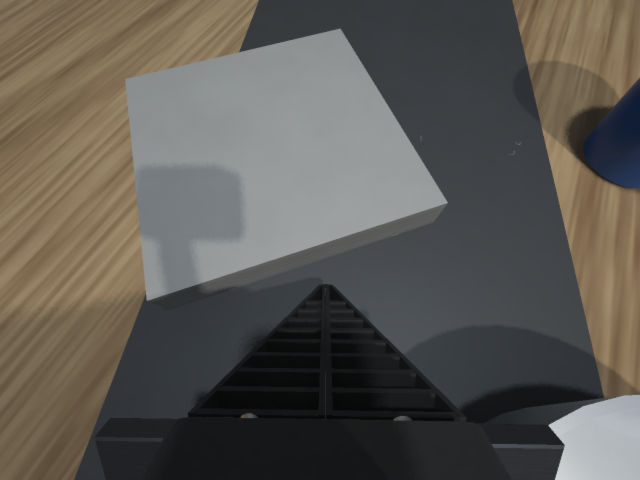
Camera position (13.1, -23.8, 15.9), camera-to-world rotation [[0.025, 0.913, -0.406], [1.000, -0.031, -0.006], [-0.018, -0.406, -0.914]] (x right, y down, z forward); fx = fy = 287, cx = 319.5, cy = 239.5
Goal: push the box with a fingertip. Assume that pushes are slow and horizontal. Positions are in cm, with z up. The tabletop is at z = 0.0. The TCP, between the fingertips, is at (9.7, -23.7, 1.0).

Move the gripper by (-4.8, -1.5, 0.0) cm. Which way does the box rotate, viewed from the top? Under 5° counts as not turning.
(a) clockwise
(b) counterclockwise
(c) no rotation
c
